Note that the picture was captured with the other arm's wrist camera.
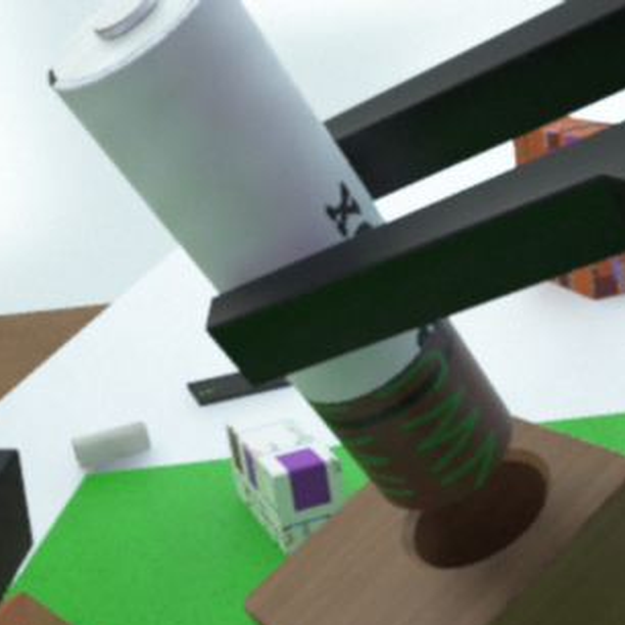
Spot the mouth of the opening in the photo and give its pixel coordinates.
[474, 506]

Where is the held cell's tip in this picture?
[444, 451]

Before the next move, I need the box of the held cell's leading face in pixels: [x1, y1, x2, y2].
[378, 393, 513, 512]

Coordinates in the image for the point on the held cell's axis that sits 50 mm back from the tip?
[240, 170]

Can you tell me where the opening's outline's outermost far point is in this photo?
[452, 472]

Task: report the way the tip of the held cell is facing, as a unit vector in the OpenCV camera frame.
[0.47, 0.61, 0.64]

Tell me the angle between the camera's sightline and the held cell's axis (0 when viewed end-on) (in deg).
50°

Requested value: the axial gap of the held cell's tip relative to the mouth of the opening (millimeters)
13.4 mm

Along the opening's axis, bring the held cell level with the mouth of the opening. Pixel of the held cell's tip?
[487, 517]

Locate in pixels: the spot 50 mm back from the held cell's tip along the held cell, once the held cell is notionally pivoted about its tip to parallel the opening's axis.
[247, 142]

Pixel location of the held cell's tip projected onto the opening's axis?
[432, 441]

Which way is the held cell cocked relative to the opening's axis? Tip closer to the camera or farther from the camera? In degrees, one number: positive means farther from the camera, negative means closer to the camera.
7

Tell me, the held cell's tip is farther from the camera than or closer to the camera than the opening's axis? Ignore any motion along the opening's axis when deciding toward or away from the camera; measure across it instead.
Closer

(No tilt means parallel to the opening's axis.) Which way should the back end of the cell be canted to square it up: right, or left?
It should be canted right.

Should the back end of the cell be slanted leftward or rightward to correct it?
It should be slanted rightward.

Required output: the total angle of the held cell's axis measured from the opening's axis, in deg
7°
